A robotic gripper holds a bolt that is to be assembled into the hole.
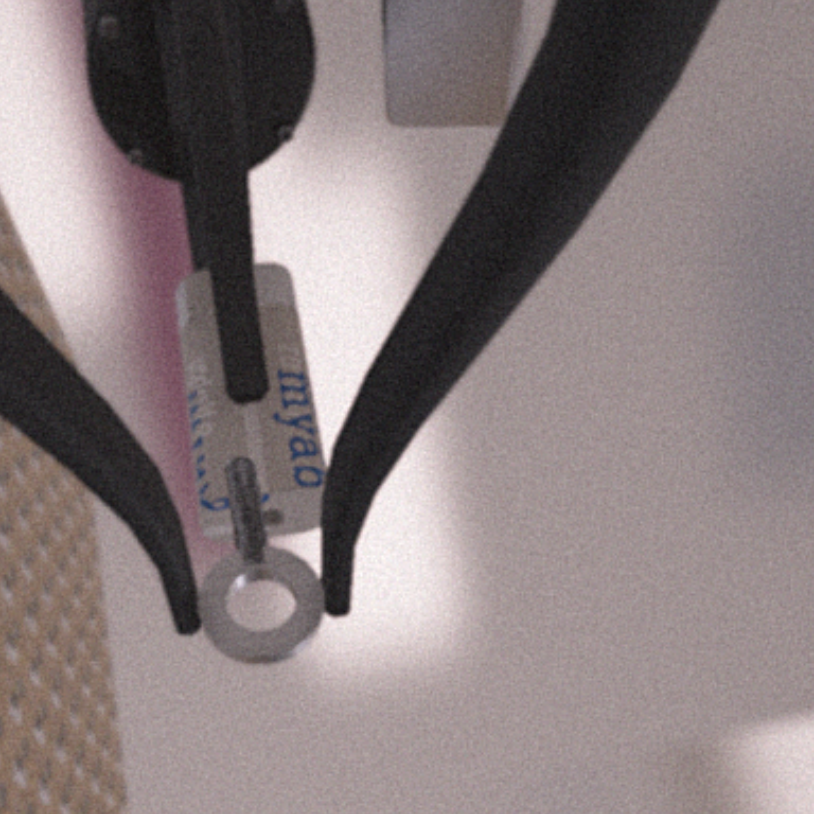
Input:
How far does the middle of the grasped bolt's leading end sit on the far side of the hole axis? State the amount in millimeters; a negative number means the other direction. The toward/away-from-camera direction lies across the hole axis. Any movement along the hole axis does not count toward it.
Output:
-45
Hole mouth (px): [271, 518]
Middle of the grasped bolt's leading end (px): [240, 465]
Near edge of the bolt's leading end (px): [238, 455]
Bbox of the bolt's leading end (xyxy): [224, 454, 255, 475]
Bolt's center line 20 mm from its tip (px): [257, 576]
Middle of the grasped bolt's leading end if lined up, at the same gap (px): [283, 606]
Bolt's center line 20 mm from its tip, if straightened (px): [254, 577]
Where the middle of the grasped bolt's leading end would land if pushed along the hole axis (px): [226, 360]
